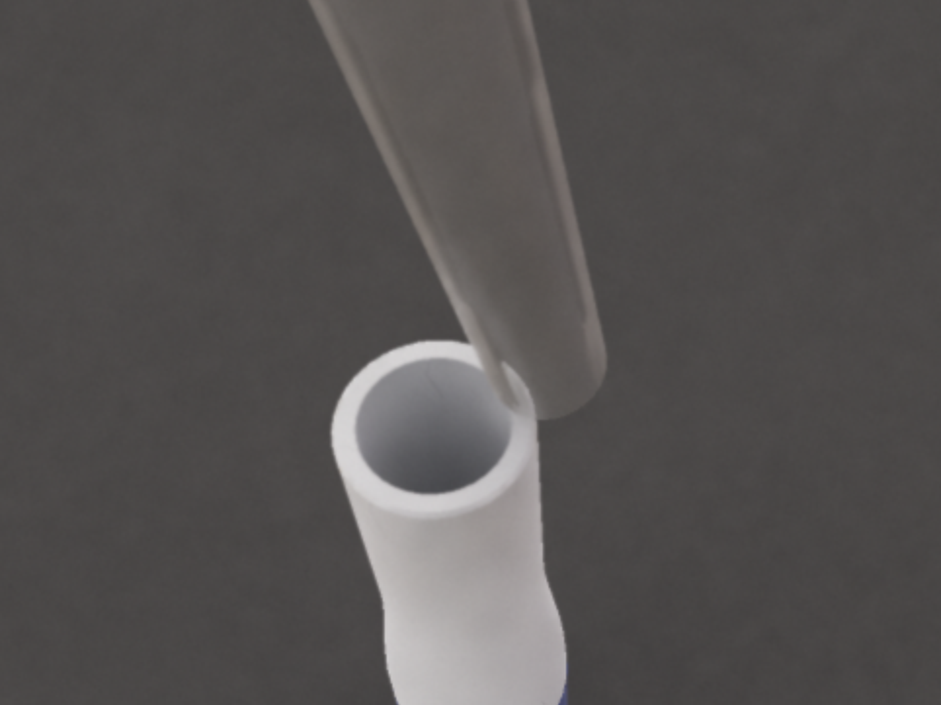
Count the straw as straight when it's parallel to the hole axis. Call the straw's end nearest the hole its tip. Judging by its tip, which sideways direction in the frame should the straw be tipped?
Left
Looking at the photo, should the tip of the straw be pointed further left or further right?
It should be pointed further left.
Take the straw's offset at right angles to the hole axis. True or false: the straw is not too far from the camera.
False
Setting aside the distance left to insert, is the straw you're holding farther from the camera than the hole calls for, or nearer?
Farther
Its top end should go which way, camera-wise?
Away from the camera.
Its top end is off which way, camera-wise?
Toward the camera.
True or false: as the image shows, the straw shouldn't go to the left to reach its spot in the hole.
False
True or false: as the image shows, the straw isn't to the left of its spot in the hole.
True
